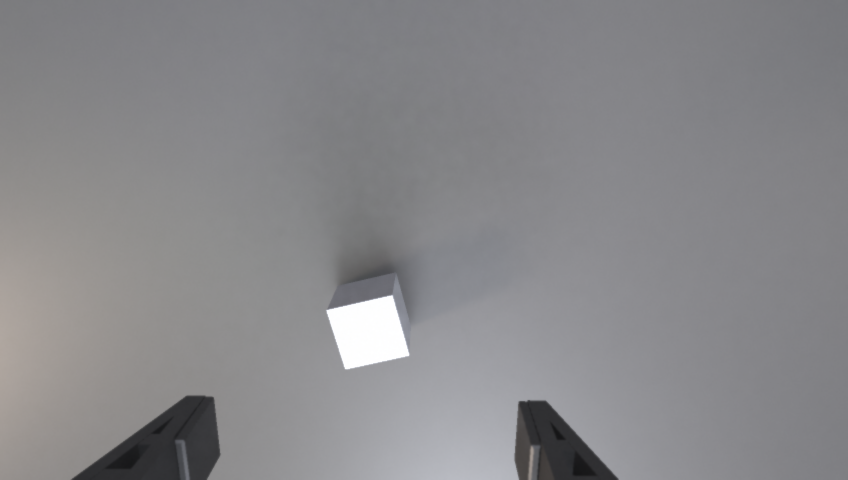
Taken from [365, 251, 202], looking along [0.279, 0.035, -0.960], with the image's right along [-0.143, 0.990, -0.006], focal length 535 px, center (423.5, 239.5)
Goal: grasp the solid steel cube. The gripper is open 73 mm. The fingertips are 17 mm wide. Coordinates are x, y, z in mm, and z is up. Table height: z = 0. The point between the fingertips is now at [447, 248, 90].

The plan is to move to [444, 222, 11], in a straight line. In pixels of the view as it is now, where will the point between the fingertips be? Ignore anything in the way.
[323, 284]

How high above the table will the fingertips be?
11 mm

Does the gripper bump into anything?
No

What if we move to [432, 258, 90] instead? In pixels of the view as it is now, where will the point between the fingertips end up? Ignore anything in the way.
[418, 378]

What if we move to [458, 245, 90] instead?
[349, 464]

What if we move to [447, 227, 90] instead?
[281, 417]

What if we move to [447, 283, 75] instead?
[501, 411]

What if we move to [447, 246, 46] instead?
[376, 344]

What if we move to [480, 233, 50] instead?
[323, 432]
